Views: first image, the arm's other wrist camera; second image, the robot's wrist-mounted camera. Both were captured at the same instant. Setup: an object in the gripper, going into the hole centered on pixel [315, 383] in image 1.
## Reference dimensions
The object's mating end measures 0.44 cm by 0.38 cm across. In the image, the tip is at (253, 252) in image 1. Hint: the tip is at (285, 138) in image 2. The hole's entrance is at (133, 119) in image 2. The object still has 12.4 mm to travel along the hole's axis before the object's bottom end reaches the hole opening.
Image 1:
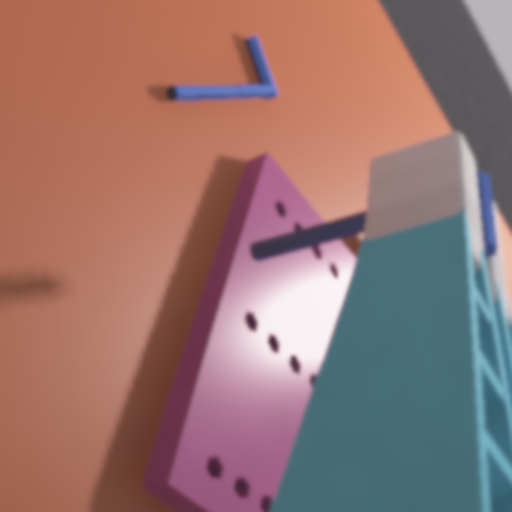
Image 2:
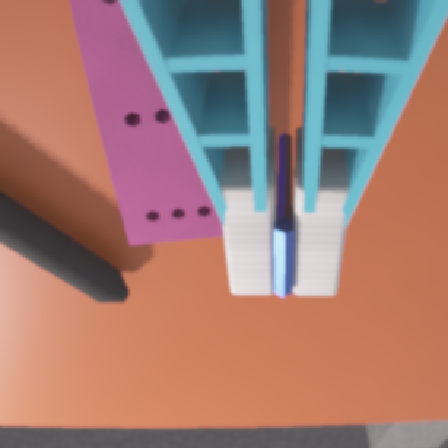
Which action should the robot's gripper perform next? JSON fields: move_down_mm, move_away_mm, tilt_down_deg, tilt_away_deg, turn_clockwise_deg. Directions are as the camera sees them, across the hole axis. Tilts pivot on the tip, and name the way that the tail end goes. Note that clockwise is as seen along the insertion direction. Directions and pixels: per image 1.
{"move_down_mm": 33.1, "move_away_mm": 27.4, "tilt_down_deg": -3, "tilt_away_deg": -7, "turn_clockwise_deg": 1}
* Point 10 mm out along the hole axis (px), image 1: (349, 374)
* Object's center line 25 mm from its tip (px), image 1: (359, 223)
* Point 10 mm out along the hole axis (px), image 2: (129, 138)
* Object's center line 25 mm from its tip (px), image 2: (284, 199)
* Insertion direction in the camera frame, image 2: [-0.10, -0.84, 0.54]
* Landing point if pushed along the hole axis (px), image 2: (280, 115)
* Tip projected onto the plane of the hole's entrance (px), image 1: (210, 267)
